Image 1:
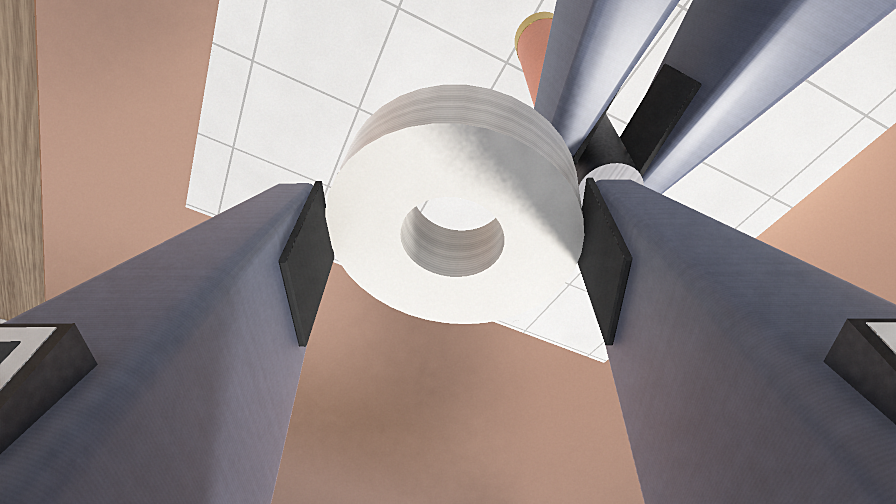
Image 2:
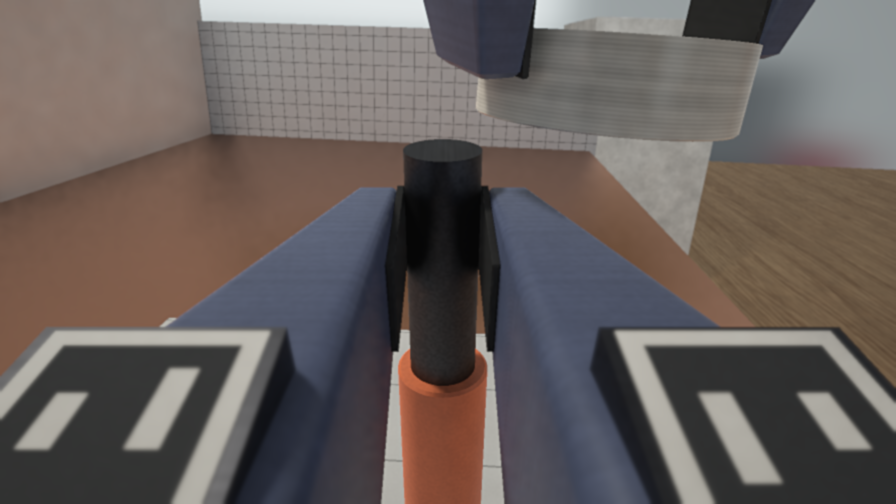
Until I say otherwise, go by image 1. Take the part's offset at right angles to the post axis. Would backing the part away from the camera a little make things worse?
No

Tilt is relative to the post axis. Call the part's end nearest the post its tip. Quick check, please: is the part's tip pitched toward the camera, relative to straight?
Yes

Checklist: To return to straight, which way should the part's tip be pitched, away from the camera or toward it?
The tip should be pitched 1.6° away from the camera.

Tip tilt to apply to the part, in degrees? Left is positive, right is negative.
+6.4°

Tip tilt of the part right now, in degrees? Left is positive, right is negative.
-6.4°

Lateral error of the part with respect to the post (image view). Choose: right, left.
Left
